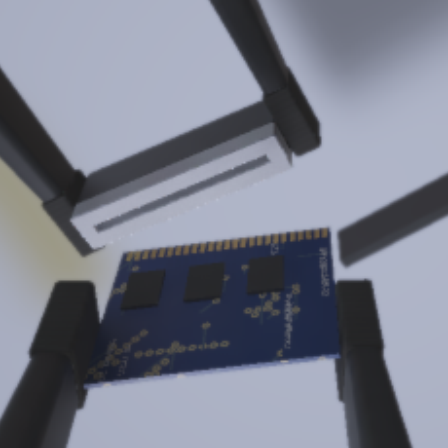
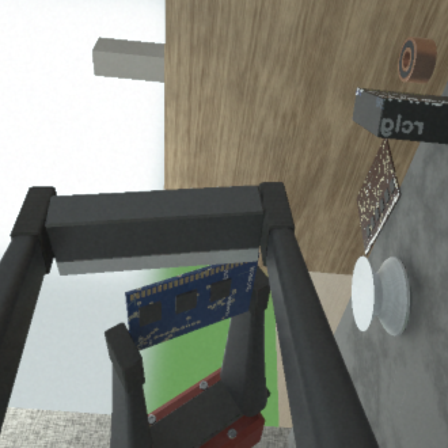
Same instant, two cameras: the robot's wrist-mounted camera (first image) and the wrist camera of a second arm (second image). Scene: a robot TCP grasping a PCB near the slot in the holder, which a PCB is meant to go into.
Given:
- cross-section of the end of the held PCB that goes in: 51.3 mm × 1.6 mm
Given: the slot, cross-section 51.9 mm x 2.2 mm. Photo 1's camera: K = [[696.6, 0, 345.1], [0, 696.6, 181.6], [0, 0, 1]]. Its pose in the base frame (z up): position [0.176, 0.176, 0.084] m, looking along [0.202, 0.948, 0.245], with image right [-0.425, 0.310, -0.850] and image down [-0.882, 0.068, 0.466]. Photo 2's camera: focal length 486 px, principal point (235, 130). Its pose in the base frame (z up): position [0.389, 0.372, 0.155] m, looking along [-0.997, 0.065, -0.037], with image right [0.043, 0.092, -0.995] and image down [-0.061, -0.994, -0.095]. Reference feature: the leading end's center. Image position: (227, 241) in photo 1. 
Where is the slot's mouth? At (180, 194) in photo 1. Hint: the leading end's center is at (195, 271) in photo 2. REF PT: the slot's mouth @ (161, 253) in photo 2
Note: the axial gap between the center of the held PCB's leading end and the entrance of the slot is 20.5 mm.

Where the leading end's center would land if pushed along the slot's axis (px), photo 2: (196, 235)
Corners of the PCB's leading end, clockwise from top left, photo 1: (125, 251), (327, 226), (328, 231), (127, 256)
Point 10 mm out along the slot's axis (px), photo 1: (176, 215)
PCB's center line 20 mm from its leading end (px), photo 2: (193, 301)
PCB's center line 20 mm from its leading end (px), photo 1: (220, 297)
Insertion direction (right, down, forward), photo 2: [0.06, -0.77, -0.64]
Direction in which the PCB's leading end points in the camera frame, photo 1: [-0.07, -0.55, 0.83]
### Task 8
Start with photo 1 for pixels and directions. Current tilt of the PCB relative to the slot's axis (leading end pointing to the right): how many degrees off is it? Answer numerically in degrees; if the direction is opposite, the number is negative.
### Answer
2
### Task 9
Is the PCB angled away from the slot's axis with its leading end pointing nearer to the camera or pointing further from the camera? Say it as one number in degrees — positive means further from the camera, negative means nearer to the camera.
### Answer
-1
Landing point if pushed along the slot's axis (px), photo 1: (230, 195)
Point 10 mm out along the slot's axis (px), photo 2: (162, 271)
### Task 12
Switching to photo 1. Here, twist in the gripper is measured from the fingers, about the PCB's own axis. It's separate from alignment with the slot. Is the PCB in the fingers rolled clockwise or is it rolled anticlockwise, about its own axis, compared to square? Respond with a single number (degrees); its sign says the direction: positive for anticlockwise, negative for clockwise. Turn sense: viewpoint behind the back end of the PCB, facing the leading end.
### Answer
10
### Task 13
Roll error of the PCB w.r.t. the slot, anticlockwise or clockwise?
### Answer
Clockwise
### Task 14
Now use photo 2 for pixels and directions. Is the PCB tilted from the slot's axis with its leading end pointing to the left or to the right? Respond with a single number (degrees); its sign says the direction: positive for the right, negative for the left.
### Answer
2
